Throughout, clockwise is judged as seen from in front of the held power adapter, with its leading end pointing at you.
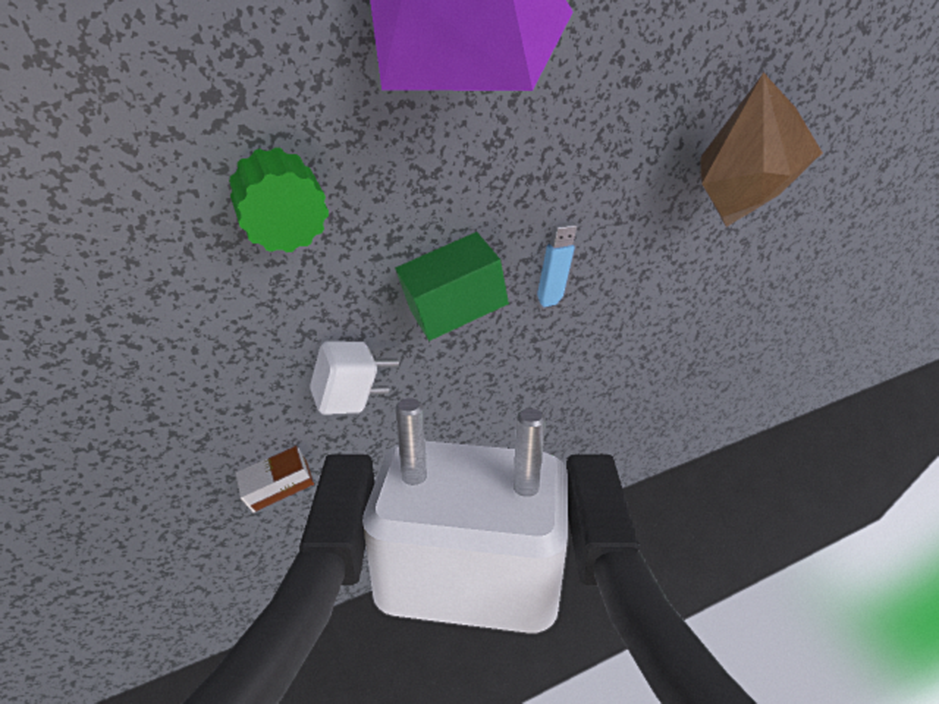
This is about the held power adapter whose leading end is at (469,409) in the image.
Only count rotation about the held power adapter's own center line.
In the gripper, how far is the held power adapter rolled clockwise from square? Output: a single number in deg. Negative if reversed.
8
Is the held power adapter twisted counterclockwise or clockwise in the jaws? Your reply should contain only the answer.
clockwise
